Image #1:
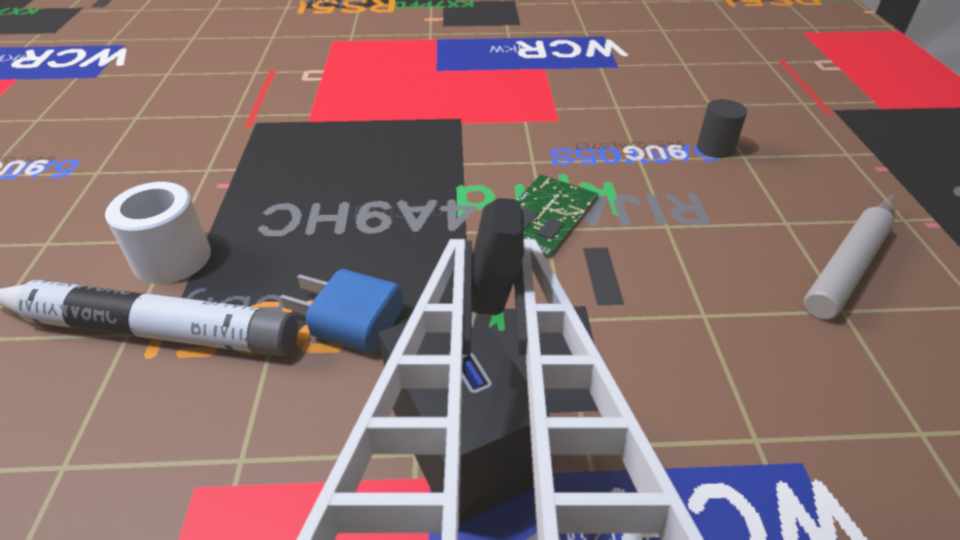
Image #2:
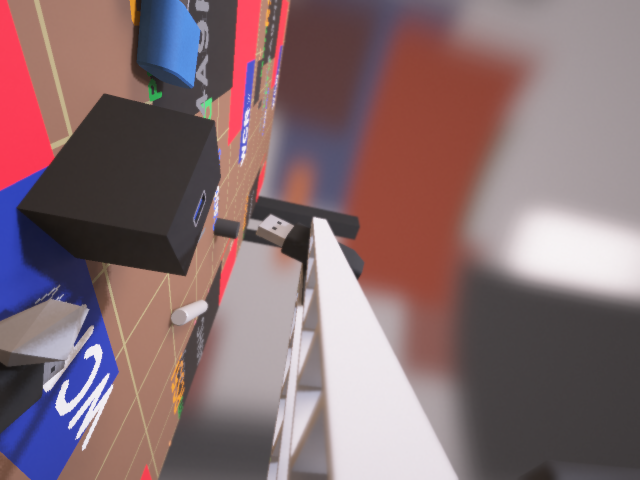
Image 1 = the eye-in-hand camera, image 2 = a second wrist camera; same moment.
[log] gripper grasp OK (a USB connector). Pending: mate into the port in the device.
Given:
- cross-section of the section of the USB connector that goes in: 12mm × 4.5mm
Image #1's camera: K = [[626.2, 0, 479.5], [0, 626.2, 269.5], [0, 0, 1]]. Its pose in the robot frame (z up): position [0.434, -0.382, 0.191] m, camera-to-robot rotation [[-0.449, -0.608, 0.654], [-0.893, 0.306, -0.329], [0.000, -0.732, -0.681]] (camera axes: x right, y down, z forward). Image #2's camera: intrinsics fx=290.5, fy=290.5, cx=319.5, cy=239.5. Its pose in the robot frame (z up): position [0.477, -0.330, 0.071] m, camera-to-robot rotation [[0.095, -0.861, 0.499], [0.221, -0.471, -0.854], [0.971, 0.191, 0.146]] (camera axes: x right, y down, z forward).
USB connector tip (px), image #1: x=480, y=310
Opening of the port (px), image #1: x=471, y=372
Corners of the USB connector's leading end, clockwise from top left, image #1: x=472, y=290, x=488, y=291, x=488, y=330, x=471, y=329
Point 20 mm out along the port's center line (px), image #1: x=471, y=327
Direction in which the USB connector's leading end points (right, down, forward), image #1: [-0.13, 0.51, 0.85]
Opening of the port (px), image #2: x=199, y=208
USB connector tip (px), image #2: x=263, y=223
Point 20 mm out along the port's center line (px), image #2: x=251, y=218
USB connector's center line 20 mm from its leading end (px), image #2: x=306, y=245
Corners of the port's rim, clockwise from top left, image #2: x=203, y=191, x=205, y=199, x=195, y=225, x=193, y=218
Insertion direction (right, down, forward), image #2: [-0.97, -0.19, -0.15]
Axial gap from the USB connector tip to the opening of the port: 25.0 mm
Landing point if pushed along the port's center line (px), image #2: x=201, y=211
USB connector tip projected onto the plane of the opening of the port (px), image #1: x=480, y=366
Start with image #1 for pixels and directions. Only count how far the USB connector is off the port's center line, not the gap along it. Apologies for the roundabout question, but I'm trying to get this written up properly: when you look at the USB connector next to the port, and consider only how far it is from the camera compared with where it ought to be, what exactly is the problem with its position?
It's too far from the camera
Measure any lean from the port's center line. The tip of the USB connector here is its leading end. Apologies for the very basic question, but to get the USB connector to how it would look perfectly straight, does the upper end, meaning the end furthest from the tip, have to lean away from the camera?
Yes
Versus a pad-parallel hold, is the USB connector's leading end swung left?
Yes
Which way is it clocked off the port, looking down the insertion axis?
Clockwise
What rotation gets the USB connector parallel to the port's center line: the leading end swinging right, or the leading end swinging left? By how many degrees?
Right, 7.3°
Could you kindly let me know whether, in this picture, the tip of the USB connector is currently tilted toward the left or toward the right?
The tip is tilted toward the left.
